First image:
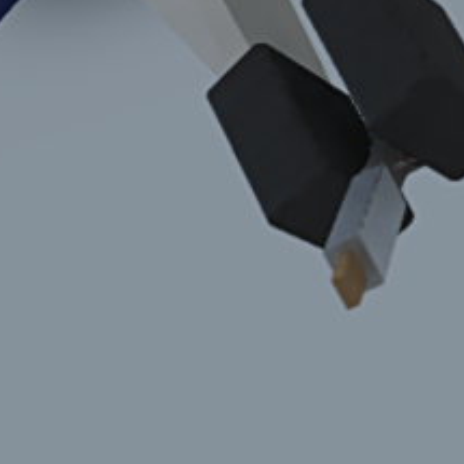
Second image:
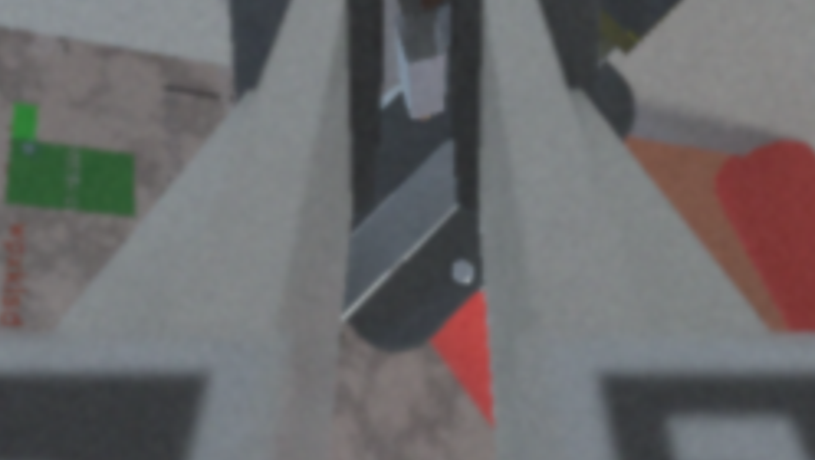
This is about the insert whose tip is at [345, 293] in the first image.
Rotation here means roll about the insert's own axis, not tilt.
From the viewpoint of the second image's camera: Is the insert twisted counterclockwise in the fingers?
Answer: yes
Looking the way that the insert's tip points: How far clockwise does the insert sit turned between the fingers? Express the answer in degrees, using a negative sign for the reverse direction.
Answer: -16
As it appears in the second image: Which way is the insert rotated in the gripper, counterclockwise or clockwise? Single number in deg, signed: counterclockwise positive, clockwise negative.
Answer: 16
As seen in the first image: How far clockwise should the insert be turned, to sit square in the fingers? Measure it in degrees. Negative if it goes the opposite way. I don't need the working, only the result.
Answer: -16
